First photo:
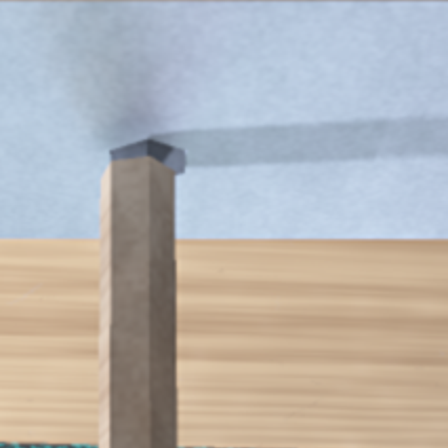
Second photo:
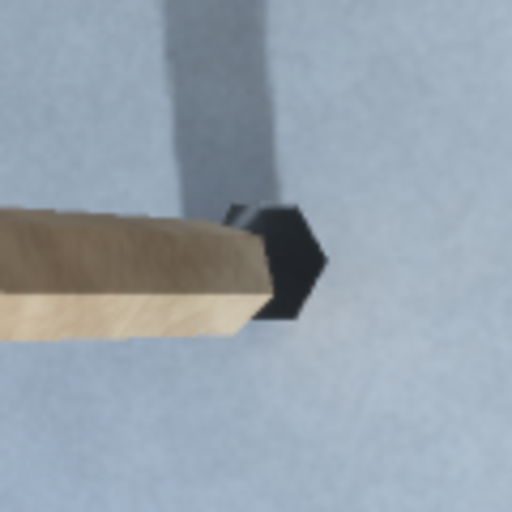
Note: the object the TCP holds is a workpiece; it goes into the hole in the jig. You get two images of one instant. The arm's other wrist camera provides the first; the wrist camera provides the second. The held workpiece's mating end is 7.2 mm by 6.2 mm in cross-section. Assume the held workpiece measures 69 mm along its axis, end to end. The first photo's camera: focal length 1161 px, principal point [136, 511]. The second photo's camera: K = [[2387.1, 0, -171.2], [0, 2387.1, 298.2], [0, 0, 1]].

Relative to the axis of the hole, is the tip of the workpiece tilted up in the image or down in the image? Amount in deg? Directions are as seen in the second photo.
0°
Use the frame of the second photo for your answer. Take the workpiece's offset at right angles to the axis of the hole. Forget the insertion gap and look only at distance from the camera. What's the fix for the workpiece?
Move it toward the camera.
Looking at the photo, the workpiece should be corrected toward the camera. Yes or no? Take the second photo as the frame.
Yes
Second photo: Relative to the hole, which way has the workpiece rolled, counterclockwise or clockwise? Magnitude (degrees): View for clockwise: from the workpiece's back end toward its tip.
Clockwise, 17°
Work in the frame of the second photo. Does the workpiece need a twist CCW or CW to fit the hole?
It needs a 17° twist CCW.
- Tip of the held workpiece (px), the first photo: [137, 175]
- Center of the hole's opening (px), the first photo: [148, 162]
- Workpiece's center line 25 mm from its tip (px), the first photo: [137, 433]
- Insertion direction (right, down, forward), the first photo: [0.00, -0.97, 0.23]
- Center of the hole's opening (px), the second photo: [263, 261]
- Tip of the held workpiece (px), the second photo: [221, 277]
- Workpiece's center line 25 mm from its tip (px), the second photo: [28, 273]
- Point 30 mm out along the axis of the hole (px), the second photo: [35, 253]
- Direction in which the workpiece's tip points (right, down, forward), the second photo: [0.54, 0.00, 0.84]
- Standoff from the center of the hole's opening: 2.4 mm
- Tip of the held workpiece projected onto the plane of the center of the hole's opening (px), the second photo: [236, 277]
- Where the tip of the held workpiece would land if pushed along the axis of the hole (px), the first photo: [137, 152]
